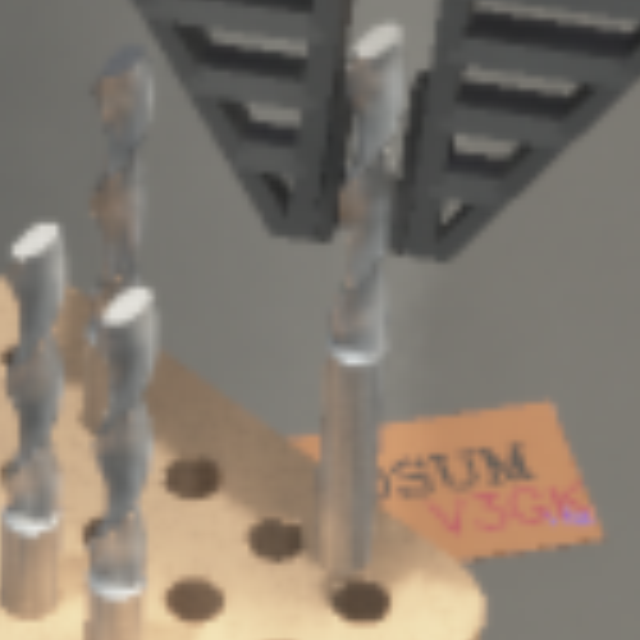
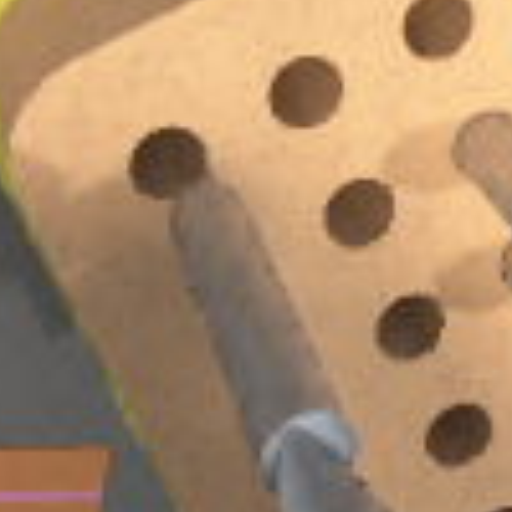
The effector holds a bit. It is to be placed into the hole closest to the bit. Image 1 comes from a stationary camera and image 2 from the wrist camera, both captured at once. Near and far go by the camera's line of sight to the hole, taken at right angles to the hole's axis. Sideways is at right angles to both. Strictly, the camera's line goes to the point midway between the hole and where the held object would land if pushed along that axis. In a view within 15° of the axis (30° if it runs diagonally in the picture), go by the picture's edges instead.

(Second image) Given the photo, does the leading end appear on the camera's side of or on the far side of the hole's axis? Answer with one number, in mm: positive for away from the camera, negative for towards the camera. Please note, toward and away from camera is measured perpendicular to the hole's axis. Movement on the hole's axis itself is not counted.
2.7

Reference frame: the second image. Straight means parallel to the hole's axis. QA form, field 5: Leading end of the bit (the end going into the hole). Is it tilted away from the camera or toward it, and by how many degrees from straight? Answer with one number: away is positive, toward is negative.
-2°

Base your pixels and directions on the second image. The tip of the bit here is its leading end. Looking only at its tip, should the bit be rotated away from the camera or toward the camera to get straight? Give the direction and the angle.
Away from the camera, 2°
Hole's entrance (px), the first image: (361, 601)
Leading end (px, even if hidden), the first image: (342, 558)
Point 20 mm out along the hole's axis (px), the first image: (372, 491)
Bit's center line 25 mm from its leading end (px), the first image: (352, 411)
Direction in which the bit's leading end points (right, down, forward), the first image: [-0.01, 0.69, 0.72]
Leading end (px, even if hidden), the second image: (205, 213)
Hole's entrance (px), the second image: (168, 164)
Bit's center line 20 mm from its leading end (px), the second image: (256, 333)
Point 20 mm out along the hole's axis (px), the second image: (212, 264)
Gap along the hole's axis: 6.7 mm
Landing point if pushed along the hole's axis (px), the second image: (191, 181)
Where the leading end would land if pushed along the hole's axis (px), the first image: (338, 594)

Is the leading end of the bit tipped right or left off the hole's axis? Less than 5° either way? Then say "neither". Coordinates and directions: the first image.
neither
